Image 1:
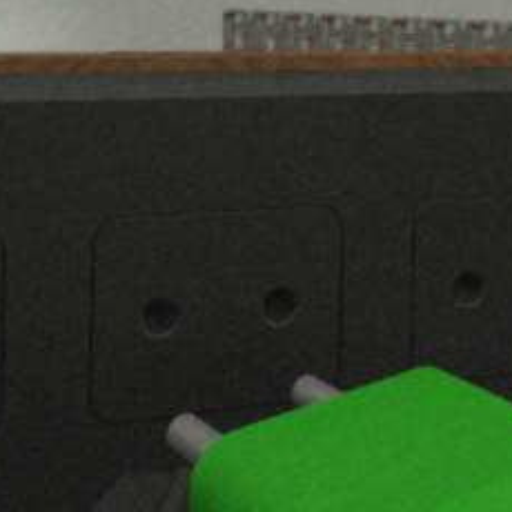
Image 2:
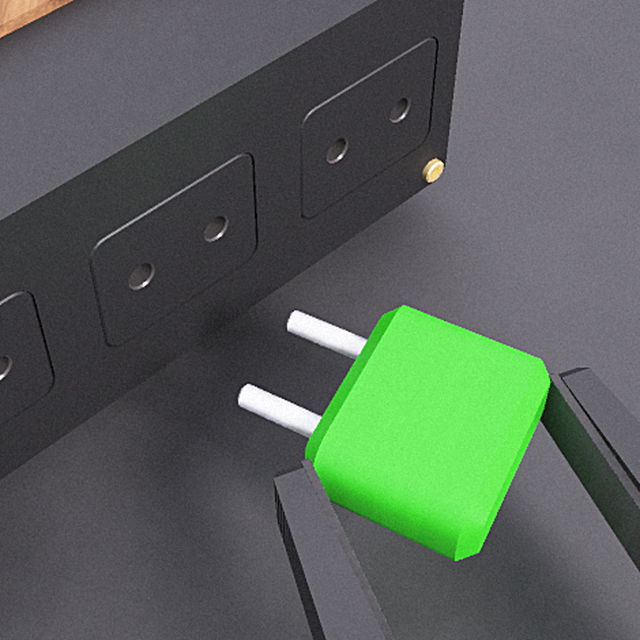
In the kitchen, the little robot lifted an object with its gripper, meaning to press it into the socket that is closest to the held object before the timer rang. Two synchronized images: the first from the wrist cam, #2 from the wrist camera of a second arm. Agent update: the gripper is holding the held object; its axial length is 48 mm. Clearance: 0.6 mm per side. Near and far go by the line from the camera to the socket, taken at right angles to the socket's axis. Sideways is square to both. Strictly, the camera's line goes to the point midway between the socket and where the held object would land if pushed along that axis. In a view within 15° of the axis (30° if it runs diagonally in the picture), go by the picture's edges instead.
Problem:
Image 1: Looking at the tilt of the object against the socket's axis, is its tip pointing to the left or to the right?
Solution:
left

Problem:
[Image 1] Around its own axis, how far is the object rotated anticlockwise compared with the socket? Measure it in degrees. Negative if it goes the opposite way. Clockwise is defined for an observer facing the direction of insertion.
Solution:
+1

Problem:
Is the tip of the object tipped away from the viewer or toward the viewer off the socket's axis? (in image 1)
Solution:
toward

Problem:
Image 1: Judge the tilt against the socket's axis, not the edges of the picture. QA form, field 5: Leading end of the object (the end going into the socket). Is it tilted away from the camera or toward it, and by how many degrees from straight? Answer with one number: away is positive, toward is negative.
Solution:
-10°

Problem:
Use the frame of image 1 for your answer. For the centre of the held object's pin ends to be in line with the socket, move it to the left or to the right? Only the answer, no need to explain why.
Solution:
right

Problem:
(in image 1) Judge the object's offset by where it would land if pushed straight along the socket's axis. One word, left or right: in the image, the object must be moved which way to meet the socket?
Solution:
right

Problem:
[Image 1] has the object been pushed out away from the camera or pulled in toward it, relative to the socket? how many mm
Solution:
pushed out away from the camera, 2 mm
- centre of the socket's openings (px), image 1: (221,311)
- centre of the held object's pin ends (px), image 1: (244,409)
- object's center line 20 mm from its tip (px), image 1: (335,466)
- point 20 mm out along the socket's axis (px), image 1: (247,356)
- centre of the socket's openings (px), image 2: (179,251)
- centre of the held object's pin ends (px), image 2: (266,356)
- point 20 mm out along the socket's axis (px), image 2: (244,310)
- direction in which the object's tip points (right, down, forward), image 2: [-0.86, -0.33, 0.40]
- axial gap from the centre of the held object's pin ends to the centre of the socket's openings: 29 mm
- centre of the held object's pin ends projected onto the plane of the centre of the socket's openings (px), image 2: (172,269)
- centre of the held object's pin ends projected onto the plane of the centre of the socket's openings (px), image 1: (207,336)

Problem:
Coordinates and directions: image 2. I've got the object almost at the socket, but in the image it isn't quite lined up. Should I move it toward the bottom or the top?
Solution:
top

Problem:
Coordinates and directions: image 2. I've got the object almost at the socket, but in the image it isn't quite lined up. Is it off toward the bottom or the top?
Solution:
bottom

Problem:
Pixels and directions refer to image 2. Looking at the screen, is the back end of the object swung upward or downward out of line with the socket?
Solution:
upward

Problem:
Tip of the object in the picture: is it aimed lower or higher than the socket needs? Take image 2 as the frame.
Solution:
lower
